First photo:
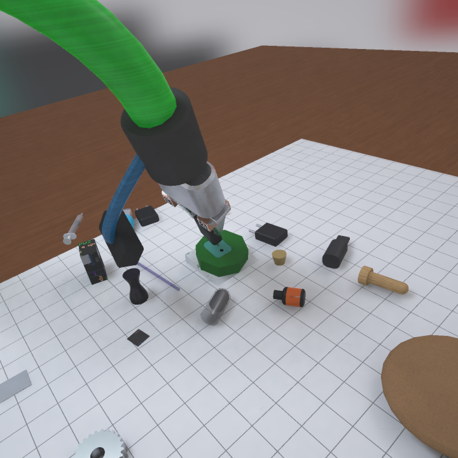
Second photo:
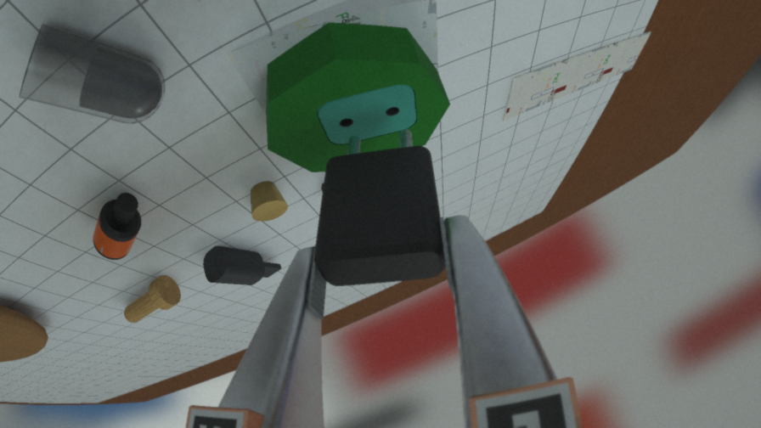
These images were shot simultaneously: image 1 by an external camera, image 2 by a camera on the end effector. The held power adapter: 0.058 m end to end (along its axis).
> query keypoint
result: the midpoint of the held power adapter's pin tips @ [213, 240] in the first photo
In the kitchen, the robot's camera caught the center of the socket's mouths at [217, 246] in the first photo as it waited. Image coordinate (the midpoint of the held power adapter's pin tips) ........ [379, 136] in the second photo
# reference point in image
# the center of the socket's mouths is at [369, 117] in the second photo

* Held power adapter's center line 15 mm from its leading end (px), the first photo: [211, 236]
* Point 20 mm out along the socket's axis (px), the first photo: [217, 236]
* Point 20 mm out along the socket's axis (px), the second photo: [379, 158]
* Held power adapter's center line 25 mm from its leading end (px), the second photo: [380, 182]
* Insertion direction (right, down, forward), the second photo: [-0.19, -0.91, 0.38]
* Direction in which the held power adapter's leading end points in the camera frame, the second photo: [-0.01, -0.75, 0.66]
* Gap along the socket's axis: 13.3 mm
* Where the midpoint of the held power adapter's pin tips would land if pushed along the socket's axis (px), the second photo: [373, 108]
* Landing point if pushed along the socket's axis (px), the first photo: [214, 247]

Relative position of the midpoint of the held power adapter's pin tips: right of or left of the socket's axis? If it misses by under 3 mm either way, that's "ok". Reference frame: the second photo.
ok

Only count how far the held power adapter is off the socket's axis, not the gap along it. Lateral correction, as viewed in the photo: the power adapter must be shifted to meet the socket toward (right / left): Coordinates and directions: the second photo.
Left

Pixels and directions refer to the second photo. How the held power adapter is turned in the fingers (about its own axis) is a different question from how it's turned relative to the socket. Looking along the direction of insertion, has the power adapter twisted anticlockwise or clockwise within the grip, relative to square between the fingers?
clockwise

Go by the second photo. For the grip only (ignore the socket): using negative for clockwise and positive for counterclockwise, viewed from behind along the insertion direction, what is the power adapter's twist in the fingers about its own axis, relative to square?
-9.5°

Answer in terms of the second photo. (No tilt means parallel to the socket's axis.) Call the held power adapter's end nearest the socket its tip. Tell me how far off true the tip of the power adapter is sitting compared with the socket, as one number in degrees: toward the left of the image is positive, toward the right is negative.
-8.0°

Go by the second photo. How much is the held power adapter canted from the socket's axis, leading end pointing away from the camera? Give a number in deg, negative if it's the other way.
20.1

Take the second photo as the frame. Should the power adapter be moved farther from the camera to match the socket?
Yes

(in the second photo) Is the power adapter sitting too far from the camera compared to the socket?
No

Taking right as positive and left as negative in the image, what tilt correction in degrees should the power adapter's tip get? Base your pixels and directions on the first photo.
-11.0°

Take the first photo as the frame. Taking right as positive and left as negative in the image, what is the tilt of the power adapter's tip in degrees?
11.0°
